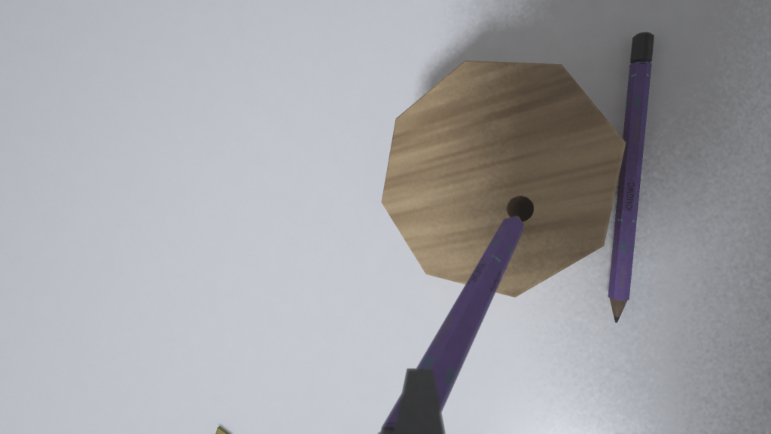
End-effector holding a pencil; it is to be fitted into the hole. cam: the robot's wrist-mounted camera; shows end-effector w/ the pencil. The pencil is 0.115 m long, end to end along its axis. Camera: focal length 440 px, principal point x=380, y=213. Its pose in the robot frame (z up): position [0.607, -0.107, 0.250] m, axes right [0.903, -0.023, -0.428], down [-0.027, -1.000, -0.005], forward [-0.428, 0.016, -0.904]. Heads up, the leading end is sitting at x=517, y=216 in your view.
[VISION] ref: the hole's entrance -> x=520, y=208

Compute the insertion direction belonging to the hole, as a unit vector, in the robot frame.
[0.00, 0.00, -1.00]
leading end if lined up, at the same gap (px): x=519, y=208
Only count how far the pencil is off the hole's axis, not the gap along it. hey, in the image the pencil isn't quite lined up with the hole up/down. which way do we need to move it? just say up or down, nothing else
up
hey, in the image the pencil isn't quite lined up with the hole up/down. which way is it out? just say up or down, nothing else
down
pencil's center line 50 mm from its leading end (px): x=483, y=283
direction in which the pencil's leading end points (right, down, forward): [0.44, -0.33, 0.84]
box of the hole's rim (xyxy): [506, 196, 533, 221]
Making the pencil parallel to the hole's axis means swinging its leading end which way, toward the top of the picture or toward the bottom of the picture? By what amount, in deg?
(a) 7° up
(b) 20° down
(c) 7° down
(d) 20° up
b
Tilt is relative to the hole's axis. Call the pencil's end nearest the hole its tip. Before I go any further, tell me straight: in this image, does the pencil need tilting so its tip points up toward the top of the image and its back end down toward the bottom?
No
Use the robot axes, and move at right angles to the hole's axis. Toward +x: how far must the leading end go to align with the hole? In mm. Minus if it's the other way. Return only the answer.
+0.7
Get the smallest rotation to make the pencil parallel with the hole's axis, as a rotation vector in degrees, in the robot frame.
[-20, 3, 0]
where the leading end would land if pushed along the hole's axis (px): x=518, y=216
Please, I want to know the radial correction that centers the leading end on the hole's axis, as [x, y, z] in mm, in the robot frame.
[0.7, 2.7, 0.0]
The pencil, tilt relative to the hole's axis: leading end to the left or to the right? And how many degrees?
right, 2°
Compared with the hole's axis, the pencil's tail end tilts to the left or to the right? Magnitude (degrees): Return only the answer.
left, 2°
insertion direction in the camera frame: [0.43, 0.00, 0.90]
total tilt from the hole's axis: 20°
